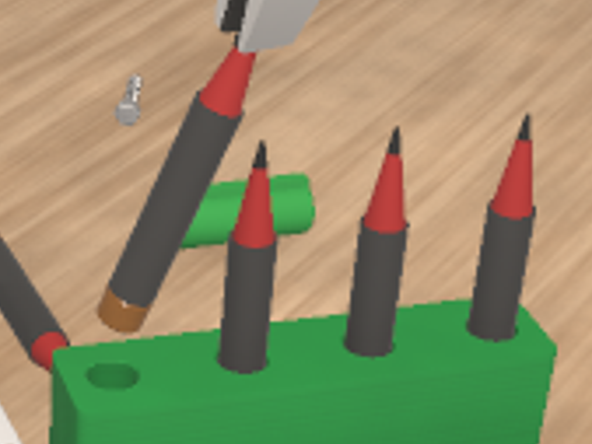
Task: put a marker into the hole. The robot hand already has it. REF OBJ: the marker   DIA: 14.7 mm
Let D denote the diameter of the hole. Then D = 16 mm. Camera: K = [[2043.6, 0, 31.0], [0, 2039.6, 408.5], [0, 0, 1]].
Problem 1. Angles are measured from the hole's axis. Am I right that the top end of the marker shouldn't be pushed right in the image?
Yes
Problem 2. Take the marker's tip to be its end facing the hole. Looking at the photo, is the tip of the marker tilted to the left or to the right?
To the left.
